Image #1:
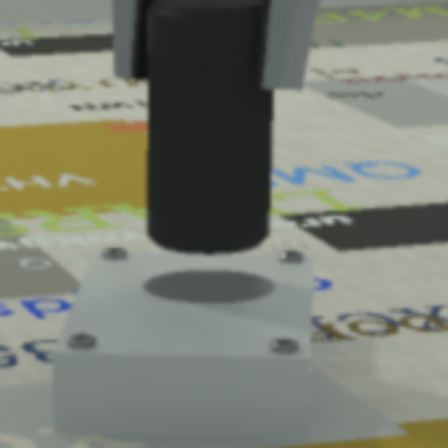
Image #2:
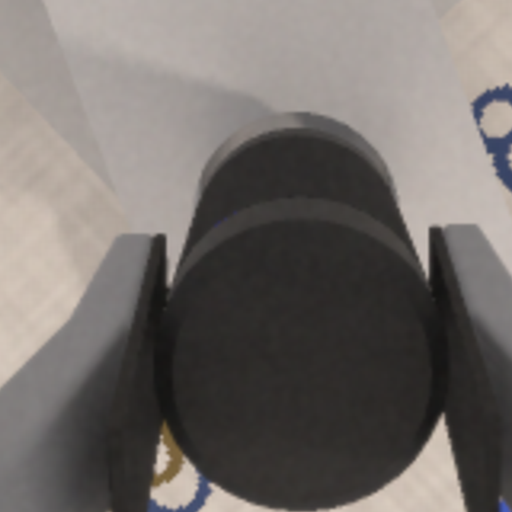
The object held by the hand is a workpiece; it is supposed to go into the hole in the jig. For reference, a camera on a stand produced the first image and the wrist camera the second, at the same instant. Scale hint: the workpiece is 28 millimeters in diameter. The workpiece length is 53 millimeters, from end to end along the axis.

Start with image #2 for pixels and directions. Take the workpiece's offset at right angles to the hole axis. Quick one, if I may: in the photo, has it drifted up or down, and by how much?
Up, 1 mm
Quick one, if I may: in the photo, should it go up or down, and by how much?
Down, 1 mm
